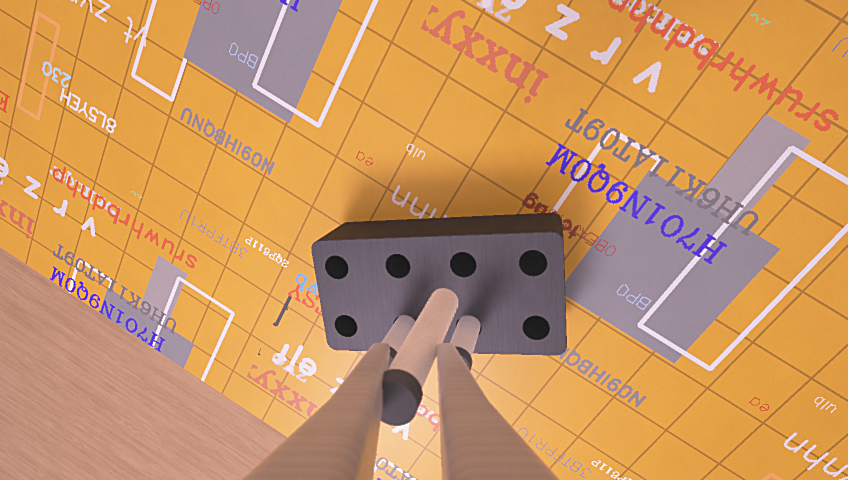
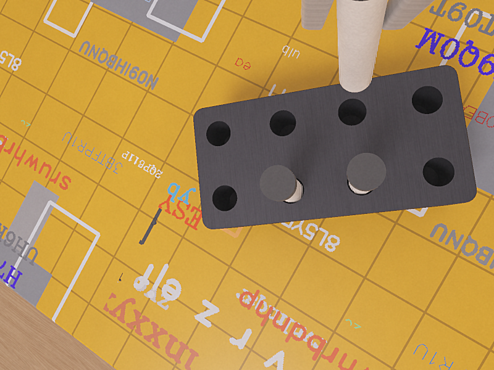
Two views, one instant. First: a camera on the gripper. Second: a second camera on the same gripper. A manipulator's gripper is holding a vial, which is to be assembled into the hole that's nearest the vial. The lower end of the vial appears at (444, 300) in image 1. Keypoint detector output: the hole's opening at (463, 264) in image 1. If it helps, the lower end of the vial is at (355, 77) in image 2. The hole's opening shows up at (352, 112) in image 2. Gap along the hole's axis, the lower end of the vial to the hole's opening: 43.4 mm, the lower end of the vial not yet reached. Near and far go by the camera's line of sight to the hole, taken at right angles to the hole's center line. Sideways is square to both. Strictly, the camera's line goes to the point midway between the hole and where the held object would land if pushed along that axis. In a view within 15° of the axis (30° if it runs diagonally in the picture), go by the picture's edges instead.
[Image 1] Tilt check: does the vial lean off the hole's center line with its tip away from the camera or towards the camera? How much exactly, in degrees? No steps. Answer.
0°

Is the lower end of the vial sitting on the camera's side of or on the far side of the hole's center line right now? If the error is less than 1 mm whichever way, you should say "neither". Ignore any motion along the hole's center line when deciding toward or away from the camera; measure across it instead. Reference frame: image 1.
neither

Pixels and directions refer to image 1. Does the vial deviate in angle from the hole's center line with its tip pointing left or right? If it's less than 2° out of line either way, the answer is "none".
none
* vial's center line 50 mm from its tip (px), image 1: (410, 368)
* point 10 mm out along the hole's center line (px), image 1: (459, 272)
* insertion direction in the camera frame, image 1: [0.23, -0.28, 0.93]
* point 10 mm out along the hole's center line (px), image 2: (352, 105)
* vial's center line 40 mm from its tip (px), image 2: (359, 21)
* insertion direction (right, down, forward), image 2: [0.23, 0.08, 0.97]
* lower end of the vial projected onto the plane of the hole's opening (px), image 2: (352, 110)
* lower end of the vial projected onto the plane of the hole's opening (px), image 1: (463, 263)
